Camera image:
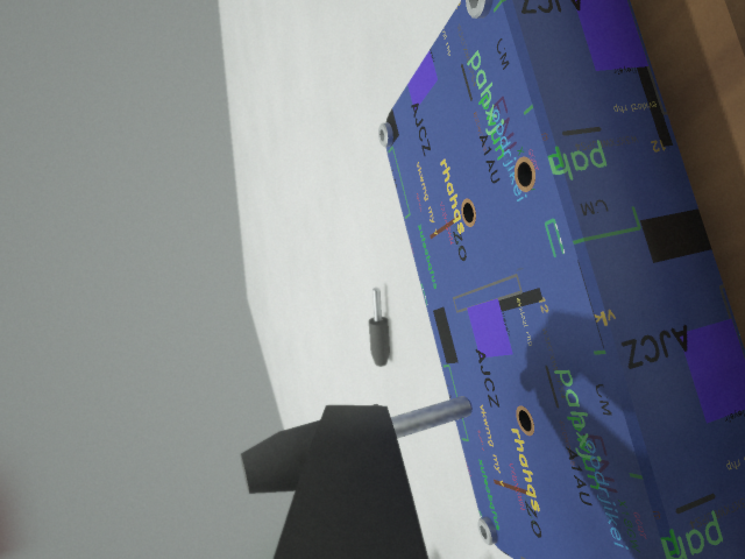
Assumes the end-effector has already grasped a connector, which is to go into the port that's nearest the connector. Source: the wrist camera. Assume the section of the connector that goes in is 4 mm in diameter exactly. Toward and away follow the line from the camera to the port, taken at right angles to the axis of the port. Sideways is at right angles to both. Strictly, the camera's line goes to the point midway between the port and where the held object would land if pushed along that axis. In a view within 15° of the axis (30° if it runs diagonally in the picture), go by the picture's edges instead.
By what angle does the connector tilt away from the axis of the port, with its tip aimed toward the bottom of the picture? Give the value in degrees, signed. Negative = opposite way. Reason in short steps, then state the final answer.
Tip at (468, 405)
30 mm back along its center line: (320, 450)
If it were straight, that would be at (319, 449)
The difference has a component of 1.4 px toward the bottom of the picture
At about 5.92 px/mm, that's 1.4 / 5.92 = 0.2 mm
Its back end leans asin(0.2 / 30) = 0° that way
=> 0
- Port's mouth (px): (525, 420)
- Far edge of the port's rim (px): (520, 421)
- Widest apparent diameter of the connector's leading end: 15 px
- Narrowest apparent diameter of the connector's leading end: 6 px
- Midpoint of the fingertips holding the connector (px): (356, 430)
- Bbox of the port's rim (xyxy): [518, 410, 531, 431]
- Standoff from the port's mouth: 11.0 mm
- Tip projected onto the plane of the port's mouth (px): (516, 390)
